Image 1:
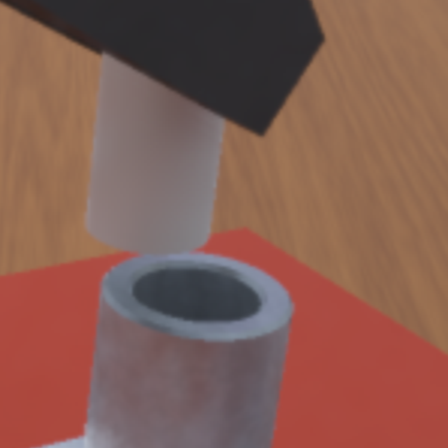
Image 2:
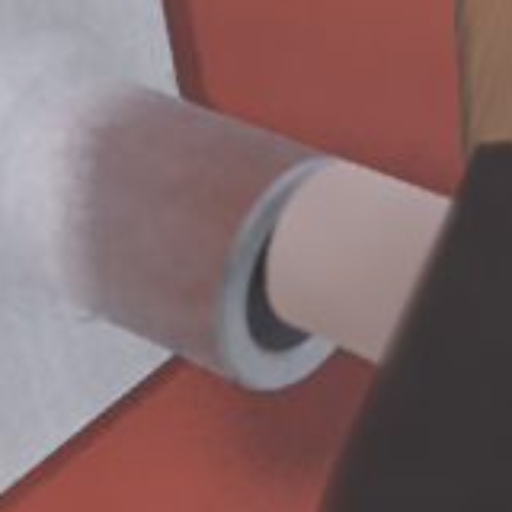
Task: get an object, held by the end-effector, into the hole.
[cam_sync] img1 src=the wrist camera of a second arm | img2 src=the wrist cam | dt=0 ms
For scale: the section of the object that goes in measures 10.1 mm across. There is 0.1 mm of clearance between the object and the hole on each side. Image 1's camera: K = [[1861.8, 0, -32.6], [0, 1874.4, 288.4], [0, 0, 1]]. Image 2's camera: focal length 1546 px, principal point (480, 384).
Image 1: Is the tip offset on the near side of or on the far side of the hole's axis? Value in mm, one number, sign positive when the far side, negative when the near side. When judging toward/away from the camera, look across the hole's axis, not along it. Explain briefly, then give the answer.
Image 1: tip at (147, 228), hole at (197, 290)
Image 2: tip at (323, 244), hole at (305, 278)
Let g be the gap along the axis, d the offset away from image 1's camera, and s the offset to the right in image 1
s ≈ -4.6 mm
In image 1 it looks 4.4 mm out along the axis: 0.9 g + 0.43 d + 0.01 s = 4.4
In image 2 it looks -2.2 mm across the axis (down is positive): -0.99 d - 0.14 s = -2.2
Solving: g = 3.6 mm, d = 2.9 mm
=> +2.9
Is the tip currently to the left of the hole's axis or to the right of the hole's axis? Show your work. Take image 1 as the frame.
Tip at (147, 228), hole at (197, 290)
Gap along the axis ≈ 3.6 mm
Pushed straight in, it lands at (142, 268)
Its miss has a component of 57.0 px left
Scale that way ≈ 12.42 px/mm
Offset = 57.0 / 12.42 = 4.6 mm
=> Left
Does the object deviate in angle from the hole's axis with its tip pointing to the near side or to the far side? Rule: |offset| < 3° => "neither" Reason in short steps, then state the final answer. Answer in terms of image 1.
If it were straight, the object would be seen about 66° from end-on
It's seen about 66° from end-on
Its tail end leans 66 - 66 = 0°
=> neither
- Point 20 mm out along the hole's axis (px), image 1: (228, 51)
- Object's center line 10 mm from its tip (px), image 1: (160, 112)
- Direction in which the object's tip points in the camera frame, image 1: [-0.06, 0.90, 0.44]
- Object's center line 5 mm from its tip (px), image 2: (391, 272)
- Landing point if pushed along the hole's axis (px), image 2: (276, 225)
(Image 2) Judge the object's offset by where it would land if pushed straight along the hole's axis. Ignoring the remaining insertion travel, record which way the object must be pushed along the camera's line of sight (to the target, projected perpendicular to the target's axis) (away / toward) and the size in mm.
Away, 4.9 mm
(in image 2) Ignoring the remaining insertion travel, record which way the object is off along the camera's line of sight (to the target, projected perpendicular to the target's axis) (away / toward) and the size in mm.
Toward, 4.9 mm
